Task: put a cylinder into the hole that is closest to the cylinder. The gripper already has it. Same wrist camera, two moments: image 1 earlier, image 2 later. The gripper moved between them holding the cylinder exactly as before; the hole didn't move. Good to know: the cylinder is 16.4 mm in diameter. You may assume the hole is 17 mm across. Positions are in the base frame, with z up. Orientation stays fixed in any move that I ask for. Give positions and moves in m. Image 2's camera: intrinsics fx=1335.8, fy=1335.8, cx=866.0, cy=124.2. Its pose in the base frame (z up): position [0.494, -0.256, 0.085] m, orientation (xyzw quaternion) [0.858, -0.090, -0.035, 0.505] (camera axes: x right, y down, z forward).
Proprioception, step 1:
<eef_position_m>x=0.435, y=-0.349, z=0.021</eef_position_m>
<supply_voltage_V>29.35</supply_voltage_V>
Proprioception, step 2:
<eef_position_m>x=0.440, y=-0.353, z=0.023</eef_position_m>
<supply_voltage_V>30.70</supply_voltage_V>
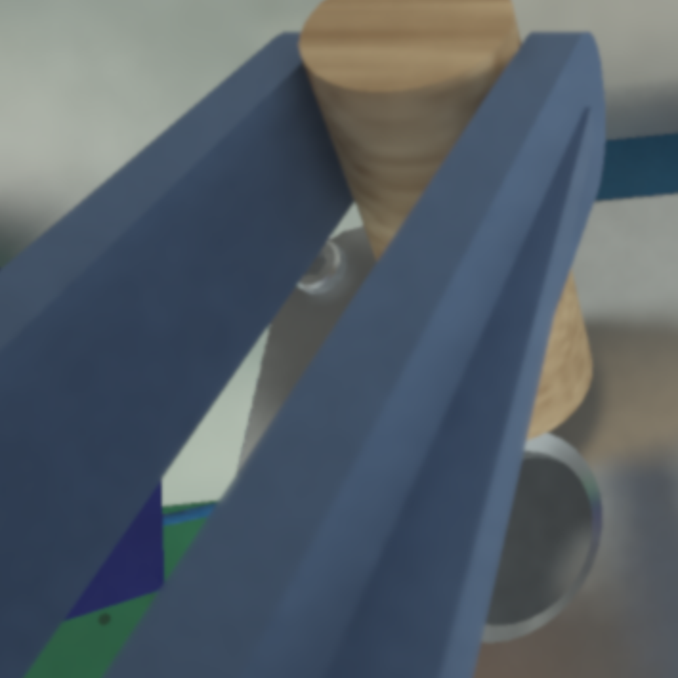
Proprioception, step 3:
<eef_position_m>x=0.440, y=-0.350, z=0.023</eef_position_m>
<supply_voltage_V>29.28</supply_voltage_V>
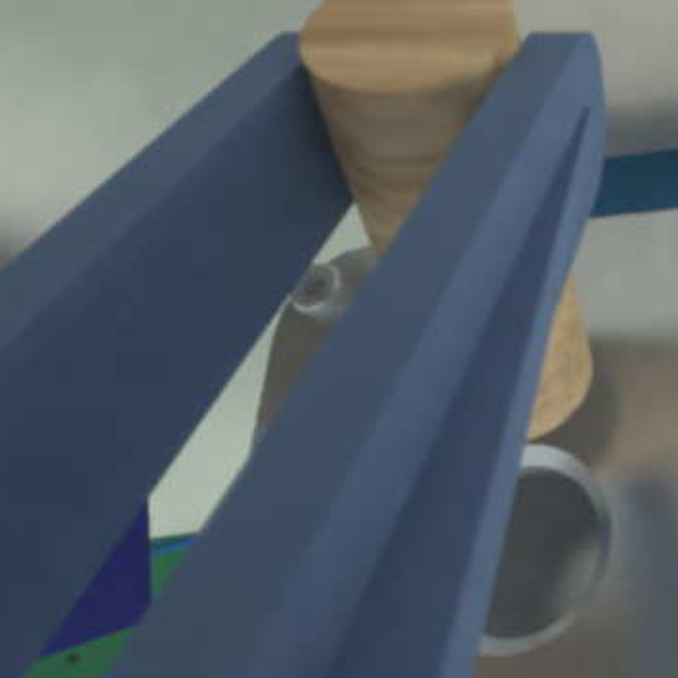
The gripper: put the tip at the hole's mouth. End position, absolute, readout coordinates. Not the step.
x=0.439, y=-0.356, z=0.039
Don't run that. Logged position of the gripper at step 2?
x=0.440, y=-0.353, z=0.023
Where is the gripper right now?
x=0.440, y=-0.350, z=0.023
